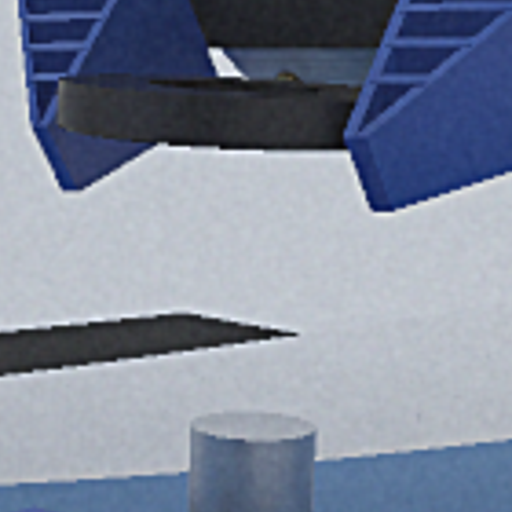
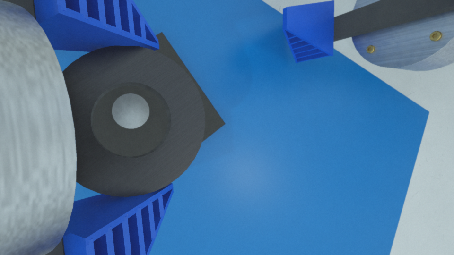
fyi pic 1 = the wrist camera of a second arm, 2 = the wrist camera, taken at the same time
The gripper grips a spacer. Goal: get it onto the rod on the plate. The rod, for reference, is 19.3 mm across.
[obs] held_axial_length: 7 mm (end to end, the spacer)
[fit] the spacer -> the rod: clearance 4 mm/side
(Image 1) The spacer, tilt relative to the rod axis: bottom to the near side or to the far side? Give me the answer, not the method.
Far side
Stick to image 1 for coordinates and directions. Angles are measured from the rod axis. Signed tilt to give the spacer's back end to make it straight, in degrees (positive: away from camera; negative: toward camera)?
+3°
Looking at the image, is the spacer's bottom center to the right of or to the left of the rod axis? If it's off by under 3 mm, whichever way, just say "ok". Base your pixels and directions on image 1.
Left
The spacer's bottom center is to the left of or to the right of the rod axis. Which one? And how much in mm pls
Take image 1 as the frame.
Left, 4.5 mm
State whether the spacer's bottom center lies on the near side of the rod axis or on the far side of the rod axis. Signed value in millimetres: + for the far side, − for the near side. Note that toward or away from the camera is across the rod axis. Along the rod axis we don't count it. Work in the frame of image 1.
3.8
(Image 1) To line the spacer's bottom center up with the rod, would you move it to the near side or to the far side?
Near side
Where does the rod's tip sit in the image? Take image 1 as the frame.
(253, 425)
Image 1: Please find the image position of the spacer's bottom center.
(233, 132)
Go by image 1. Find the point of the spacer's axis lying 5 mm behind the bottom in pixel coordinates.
(235, 99)
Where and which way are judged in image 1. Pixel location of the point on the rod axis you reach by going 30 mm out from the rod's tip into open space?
(259, 231)
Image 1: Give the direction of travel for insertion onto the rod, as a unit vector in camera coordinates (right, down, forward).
[-0.04, 1.00, -0.04]
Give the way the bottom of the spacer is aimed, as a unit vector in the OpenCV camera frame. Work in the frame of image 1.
[-0.05, 1.00, 0.02]
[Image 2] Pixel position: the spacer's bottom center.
(132, 120)
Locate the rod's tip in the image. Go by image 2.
(131, 111)
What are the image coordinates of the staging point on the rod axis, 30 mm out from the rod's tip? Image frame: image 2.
(131, 107)
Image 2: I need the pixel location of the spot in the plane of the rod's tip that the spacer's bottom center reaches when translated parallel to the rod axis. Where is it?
(131, 121)
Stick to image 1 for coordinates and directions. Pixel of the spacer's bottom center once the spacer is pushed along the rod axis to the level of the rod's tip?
(223, 418)
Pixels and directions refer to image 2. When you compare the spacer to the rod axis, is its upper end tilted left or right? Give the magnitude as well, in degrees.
Right, 2°
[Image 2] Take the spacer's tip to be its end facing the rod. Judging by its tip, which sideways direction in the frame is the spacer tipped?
Left
